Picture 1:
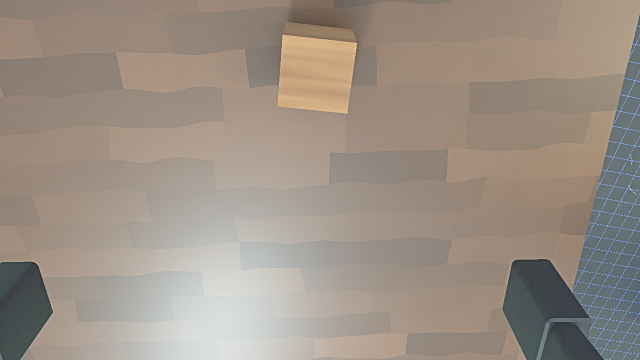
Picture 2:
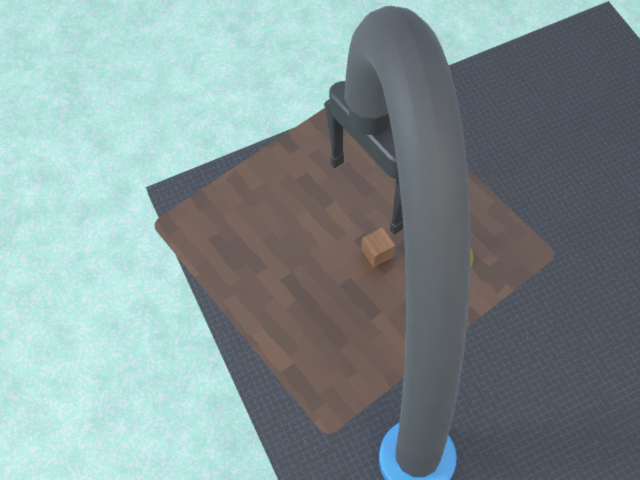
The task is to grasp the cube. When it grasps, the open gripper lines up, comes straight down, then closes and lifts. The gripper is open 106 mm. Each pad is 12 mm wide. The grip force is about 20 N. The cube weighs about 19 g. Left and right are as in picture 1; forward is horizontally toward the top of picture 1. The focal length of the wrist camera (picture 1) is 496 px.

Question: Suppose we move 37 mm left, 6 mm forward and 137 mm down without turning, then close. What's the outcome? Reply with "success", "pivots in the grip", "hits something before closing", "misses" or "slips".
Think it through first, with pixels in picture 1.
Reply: Open fingertips: [107, 91] and [332, 90]
Their height above the table: 17 mm
Way in: a finger hits the cube at [351, 83].
Answer: hits something before closing
